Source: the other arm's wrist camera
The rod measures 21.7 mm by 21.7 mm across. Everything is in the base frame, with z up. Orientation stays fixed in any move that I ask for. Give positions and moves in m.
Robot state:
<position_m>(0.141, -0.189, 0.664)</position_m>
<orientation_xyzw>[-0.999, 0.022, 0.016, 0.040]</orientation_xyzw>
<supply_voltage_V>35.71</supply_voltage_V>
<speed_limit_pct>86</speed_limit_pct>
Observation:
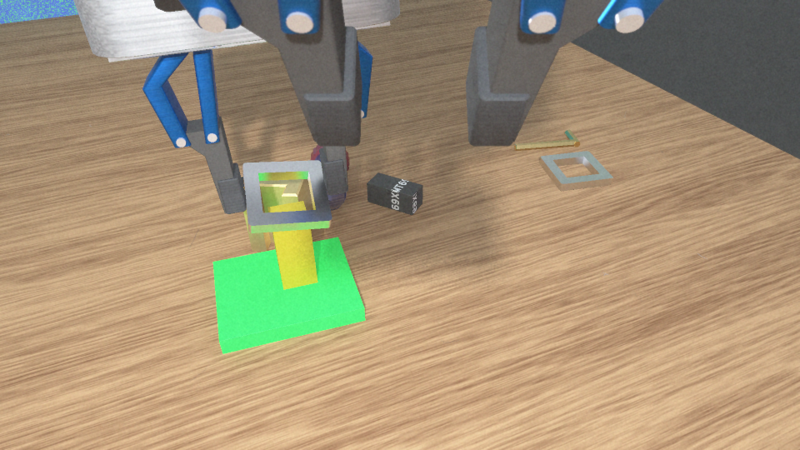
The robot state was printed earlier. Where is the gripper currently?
(0.141, -0.189, 0.664)
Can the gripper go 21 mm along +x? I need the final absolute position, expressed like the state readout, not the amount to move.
(0.162, -0.189, 0.664)
